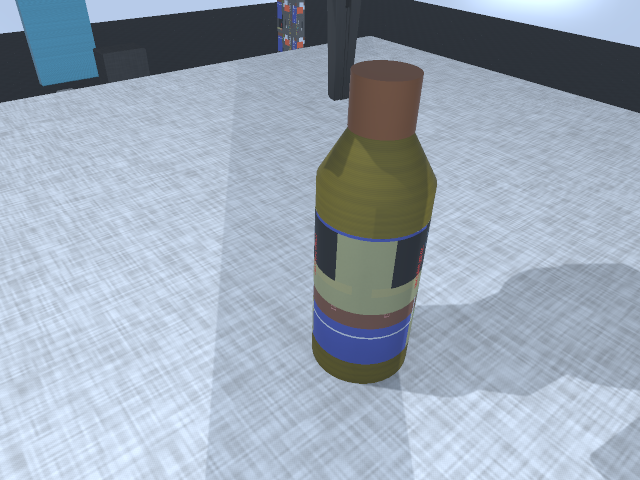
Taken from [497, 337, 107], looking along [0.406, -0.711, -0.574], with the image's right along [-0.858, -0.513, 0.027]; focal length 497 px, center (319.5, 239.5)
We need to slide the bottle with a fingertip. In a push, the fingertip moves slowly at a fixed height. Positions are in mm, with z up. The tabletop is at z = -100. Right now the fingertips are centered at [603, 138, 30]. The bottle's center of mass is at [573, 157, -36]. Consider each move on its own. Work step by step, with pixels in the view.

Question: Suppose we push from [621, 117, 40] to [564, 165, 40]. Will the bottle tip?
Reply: Center of mass: [368, 253]
Path: [328, 57] to [397, 110]
The push is 140 mm up, and the edge of the base is 26 mm past the center of mass.
Tipping takes table friction over about 0.2, and most tables have more.
Answer: Yes.

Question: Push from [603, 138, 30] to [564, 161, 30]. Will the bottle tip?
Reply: Center of mass: [368, 253]
Path: [339, 98] to [397, 133]
The push is 130 mm up, and the edge of the base is 26 mm past the center of mass.
Tipping takes table friction over about 0.2, and most tables have more.
Answer: Yes

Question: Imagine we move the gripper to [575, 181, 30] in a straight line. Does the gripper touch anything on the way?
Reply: Path of the gripper's tip: [339, 98] to [349, 144]
Height above the table: 130 mm to 130 mm
After 21 mm, a finger hits the bottle at [360, 62].
Answer: Yes.

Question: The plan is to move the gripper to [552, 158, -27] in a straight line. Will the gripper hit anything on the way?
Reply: Path of the gripper's tip: [339, 98] to [410, 254]
Height above the table: 130 mm to 73 mm
After 19 mm, a finger hits the bottle at [356, 137].
Answer: Yes
